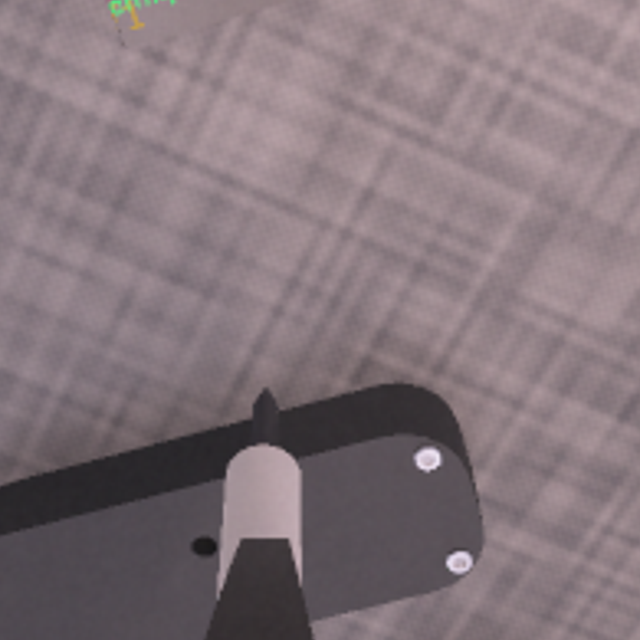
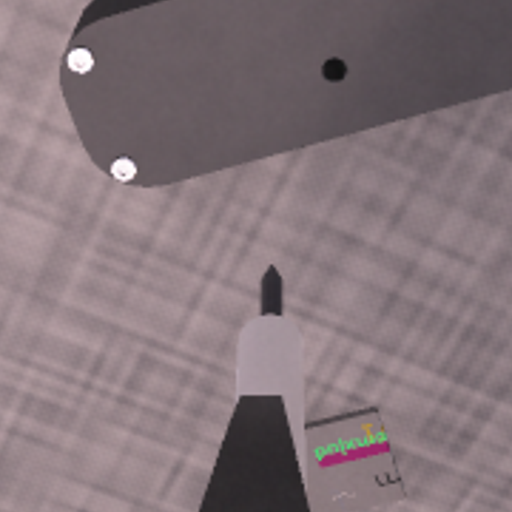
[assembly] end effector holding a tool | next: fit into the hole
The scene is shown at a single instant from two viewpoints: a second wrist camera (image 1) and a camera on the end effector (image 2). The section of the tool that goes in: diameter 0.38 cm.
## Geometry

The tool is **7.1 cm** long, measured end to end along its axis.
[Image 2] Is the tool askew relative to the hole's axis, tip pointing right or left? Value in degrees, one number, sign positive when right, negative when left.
0

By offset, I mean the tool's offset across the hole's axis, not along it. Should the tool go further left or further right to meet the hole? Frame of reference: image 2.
right

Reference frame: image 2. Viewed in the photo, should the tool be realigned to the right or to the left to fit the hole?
Right

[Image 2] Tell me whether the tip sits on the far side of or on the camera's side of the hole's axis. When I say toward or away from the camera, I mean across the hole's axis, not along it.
far side

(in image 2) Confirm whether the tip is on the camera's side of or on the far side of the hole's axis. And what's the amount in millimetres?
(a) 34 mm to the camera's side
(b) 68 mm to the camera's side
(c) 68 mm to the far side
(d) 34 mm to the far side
d
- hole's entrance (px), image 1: [204, 547]
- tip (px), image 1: [266, 388]
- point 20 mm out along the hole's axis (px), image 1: [197, 623]
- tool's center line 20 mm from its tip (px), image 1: [263, 458]
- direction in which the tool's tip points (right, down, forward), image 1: [0.00, -0.45, 0.89]
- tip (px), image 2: [272, 265]
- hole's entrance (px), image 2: [334, 70]
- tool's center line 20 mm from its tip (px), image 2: [270, 326]
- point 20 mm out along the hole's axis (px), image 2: [339, 116]
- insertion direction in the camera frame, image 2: [0.00, -0.45, 0.89]
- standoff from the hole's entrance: 7 mm
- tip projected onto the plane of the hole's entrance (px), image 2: [272, 247]
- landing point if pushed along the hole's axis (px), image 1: [266, 367]

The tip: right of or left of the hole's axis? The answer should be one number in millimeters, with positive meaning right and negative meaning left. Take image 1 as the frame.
8

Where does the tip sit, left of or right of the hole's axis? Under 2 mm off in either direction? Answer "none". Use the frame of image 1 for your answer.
right
